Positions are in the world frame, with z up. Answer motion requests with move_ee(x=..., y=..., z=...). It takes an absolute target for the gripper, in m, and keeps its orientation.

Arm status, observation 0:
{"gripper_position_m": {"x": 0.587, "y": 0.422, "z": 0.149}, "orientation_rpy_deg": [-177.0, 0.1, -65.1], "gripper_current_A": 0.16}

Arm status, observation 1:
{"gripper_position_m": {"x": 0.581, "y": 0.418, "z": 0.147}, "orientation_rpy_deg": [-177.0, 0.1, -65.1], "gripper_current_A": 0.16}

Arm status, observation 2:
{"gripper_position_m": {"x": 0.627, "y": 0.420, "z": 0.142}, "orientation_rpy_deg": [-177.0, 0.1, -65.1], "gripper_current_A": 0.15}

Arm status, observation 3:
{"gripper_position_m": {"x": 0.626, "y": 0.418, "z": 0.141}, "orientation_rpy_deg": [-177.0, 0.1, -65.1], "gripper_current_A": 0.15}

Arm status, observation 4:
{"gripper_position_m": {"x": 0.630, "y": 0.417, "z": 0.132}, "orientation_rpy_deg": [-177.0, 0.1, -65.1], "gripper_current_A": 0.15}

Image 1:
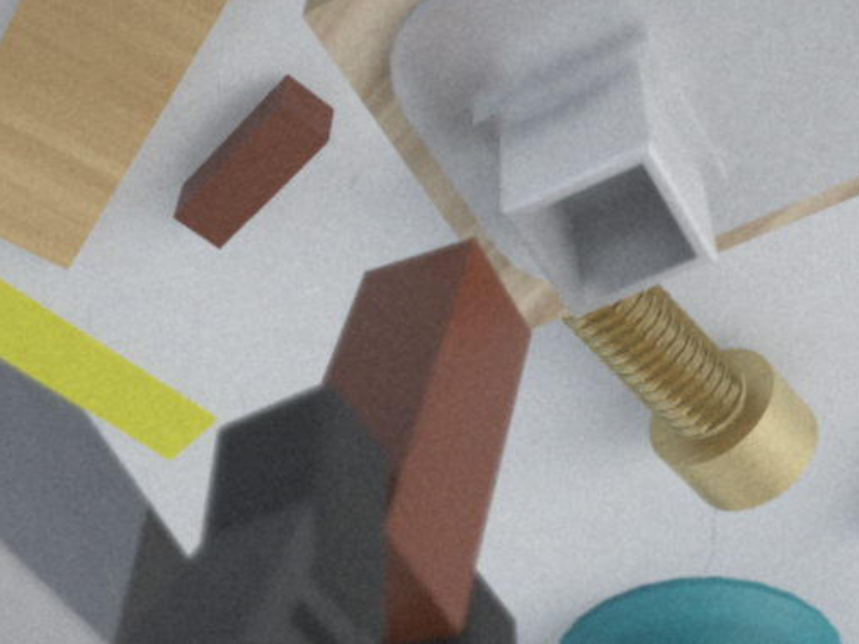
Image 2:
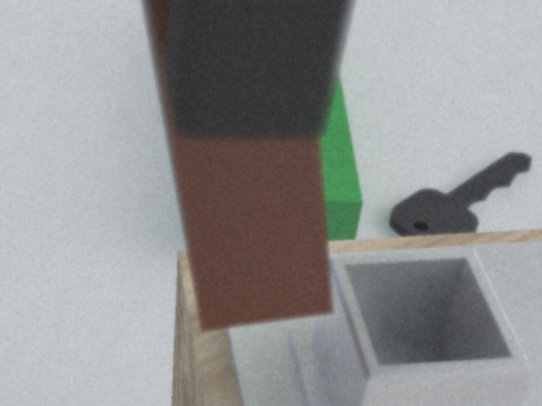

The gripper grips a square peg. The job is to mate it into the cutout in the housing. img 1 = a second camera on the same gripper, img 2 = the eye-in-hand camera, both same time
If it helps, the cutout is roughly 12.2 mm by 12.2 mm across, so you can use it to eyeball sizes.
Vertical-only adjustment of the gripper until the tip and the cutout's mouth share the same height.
move_ee(x=0.630, y=0.417, z=0.129)
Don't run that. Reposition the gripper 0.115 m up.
move_ee(x=0.630, y=0.417, z=0.247)
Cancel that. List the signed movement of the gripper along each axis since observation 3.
{"x": 0.004, "y": -0.001, "z": -0.009}
